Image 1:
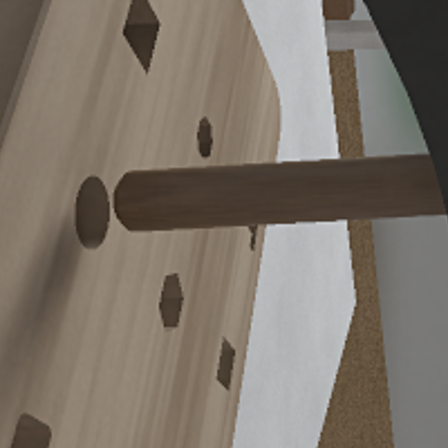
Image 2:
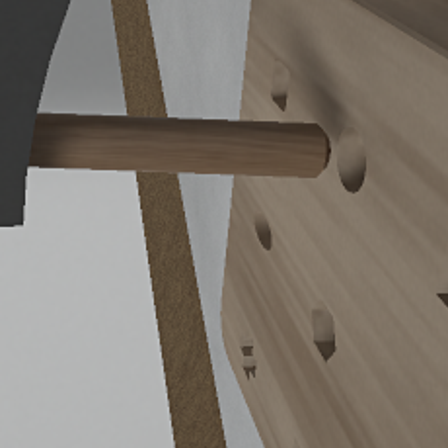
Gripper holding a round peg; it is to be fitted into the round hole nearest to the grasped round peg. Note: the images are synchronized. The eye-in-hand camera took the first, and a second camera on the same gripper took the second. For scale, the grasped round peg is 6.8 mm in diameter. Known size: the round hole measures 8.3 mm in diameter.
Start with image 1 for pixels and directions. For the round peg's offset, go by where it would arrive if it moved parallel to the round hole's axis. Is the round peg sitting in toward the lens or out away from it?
in

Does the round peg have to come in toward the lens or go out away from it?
out

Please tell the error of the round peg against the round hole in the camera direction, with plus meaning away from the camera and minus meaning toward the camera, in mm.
-1.2 mm

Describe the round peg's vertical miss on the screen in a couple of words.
Too far up

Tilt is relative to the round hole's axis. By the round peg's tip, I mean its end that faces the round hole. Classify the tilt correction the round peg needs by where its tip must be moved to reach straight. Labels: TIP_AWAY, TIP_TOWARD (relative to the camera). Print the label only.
TIP_TOWARD

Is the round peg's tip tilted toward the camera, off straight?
No.

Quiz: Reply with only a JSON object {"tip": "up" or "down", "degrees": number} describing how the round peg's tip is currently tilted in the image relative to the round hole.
{"tip": "down", "degrees": 2}

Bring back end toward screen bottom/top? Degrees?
Toward screen bottom, 2°

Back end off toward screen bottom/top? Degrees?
Toward screen top, 2°
